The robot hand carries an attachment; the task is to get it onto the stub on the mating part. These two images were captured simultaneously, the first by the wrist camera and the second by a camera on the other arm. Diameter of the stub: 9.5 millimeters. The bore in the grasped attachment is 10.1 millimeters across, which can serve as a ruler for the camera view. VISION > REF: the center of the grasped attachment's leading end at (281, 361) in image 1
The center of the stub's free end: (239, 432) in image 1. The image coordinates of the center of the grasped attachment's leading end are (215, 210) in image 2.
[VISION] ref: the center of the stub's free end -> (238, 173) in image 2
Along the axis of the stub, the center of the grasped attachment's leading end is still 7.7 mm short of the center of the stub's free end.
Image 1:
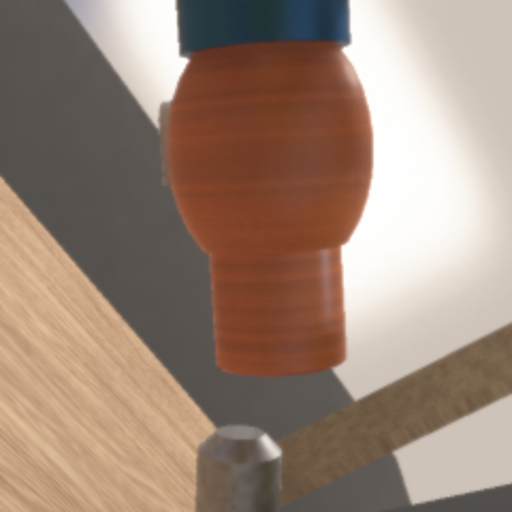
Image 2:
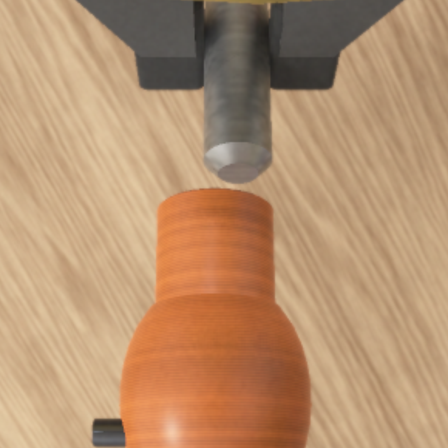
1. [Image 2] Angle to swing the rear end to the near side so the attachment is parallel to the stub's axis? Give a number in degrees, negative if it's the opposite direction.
5

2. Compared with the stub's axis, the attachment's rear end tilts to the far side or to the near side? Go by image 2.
Far side

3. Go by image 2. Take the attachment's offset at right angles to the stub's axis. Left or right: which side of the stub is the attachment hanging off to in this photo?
left

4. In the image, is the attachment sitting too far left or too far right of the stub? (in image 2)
Left

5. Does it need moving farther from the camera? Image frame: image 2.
Yes.

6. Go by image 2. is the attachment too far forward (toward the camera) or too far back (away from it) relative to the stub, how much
too far forward, 4.1 mm

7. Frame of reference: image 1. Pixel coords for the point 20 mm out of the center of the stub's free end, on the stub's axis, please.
(246, 253)

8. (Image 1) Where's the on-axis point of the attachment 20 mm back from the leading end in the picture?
(271, 183)

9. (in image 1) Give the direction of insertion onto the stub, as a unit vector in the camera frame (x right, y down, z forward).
[-0.03, 0.99, 0.16]

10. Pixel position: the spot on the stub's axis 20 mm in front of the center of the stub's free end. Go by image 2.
(239, 313)

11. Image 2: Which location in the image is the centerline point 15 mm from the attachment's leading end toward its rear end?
(215, 326)

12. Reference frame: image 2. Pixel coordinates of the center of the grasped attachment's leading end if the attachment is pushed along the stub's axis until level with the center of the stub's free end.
(215, 158)

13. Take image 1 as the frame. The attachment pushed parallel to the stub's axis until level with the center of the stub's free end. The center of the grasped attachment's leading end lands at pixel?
(278, 427)

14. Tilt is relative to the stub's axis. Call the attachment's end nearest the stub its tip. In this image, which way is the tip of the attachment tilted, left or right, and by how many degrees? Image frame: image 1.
Right, 5 degrees
